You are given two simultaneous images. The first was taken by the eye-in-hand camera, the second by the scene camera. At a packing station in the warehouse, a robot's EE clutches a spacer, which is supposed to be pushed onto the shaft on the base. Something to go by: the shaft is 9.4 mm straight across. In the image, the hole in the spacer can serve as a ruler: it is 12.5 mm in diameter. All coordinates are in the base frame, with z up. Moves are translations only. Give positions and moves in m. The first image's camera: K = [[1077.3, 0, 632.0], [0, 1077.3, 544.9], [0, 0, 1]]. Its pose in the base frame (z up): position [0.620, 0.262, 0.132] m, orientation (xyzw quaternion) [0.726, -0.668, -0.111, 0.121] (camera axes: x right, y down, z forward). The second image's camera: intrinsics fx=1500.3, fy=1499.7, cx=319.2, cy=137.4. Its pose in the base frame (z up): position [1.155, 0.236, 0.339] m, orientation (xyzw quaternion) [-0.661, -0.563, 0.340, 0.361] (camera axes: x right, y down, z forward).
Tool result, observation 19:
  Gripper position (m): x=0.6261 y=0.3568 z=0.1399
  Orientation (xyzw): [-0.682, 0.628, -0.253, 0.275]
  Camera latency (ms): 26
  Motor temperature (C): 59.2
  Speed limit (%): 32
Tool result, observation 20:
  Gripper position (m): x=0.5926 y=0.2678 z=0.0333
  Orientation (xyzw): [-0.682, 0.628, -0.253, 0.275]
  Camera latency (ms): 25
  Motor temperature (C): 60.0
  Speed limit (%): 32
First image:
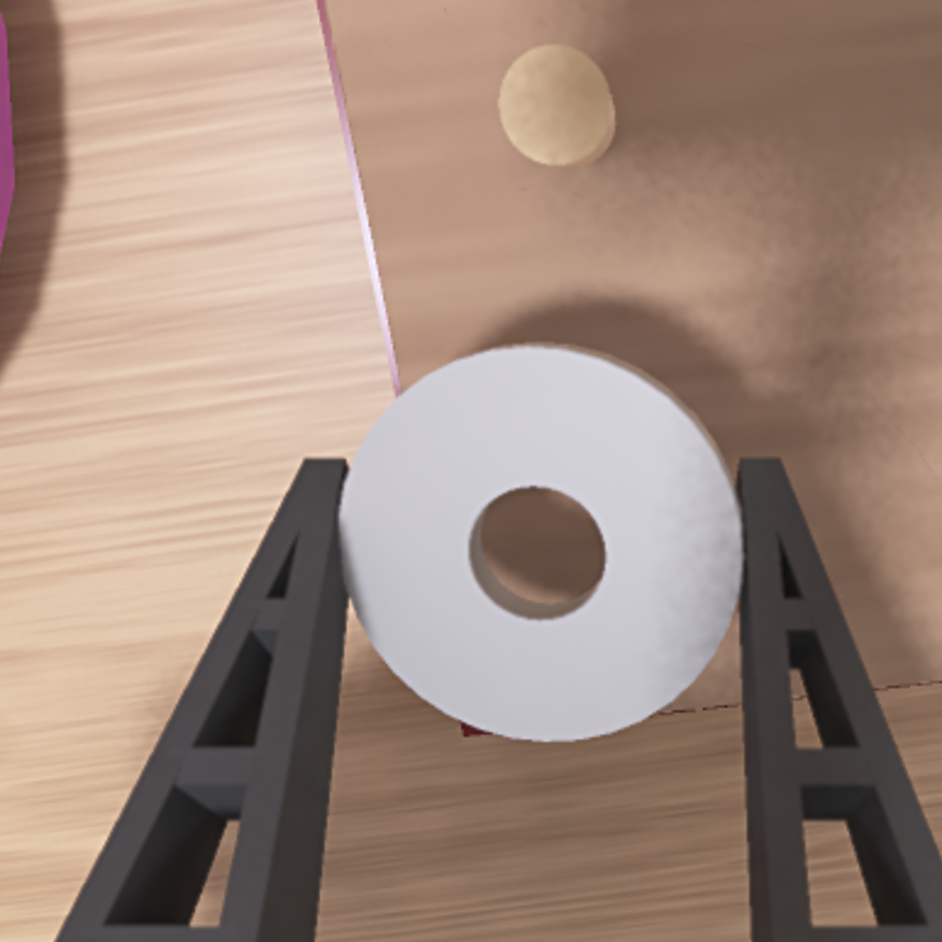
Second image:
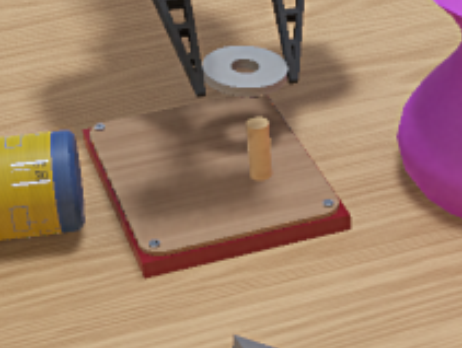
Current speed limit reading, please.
32%
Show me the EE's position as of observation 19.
x=0.6261 y=0.3568 z=0.1399
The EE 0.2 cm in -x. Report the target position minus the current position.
x=-0.0020 y=0.0000 z=0.0000
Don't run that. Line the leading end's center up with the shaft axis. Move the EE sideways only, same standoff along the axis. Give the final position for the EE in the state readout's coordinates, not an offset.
x=0.6302 y=0.2694 z=0.0333
